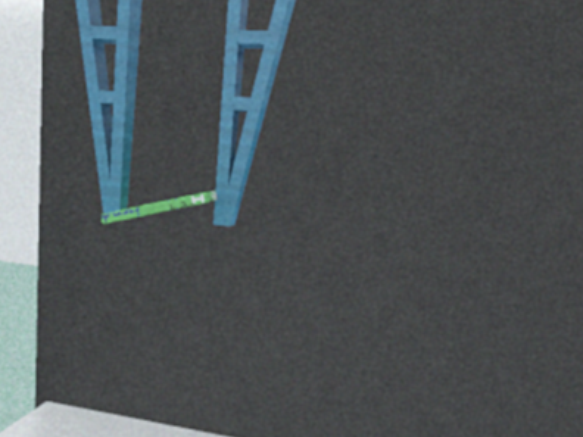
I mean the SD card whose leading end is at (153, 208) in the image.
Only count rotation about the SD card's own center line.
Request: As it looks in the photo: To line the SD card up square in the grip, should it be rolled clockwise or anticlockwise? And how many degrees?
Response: Clockwise, 16 degrees

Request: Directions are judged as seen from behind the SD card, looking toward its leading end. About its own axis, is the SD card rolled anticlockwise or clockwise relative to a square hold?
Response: Clockwise

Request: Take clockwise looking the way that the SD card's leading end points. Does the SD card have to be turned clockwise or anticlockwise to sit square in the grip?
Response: Anticlockwise

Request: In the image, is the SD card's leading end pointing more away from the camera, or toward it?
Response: Toward
